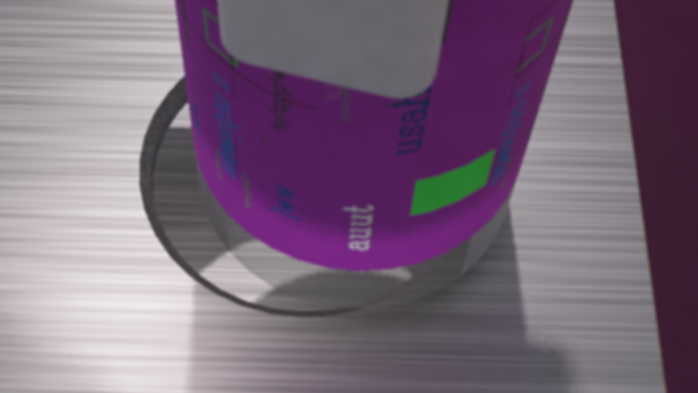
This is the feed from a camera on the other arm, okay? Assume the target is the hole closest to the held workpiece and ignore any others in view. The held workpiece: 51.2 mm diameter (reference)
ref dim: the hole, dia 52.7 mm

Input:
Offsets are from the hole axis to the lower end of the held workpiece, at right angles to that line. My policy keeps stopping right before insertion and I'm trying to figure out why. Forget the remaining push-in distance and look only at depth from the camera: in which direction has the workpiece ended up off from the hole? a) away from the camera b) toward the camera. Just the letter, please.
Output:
b
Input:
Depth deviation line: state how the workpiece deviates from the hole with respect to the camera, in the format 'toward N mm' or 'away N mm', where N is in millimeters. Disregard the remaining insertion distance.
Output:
toward 3 mm
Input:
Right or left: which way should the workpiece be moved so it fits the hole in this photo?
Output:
left
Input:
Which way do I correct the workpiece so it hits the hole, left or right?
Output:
left
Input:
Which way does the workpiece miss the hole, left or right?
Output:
right
